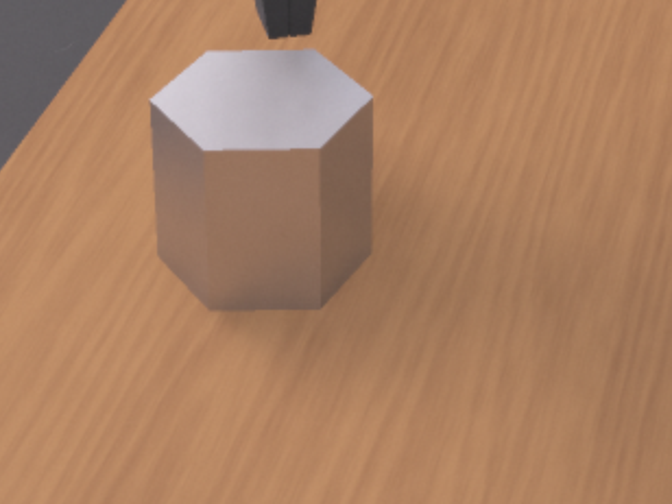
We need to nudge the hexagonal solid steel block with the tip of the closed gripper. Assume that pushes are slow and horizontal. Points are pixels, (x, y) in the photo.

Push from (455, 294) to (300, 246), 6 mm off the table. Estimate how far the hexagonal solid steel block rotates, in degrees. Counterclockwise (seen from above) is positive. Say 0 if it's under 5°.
0
